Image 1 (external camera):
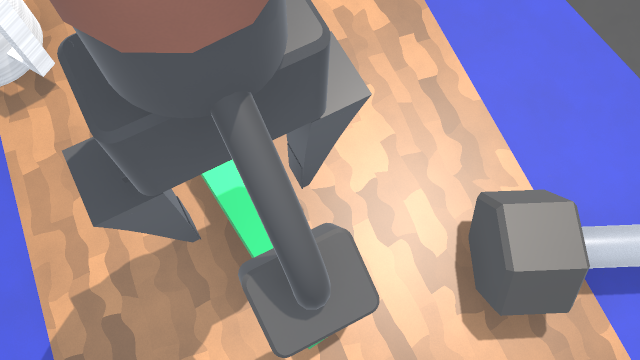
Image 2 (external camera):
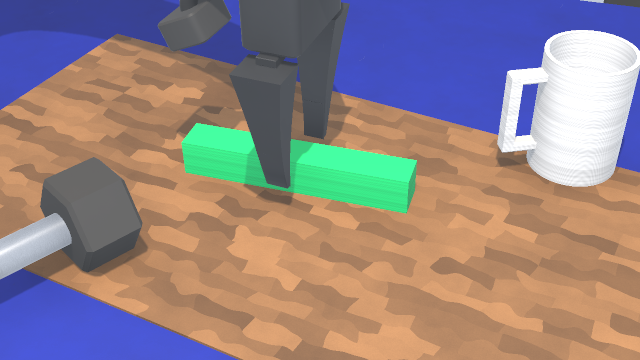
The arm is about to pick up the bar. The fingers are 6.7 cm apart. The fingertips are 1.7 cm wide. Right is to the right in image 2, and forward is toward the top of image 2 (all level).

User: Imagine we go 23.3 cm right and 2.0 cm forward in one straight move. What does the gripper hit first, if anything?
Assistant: The bar
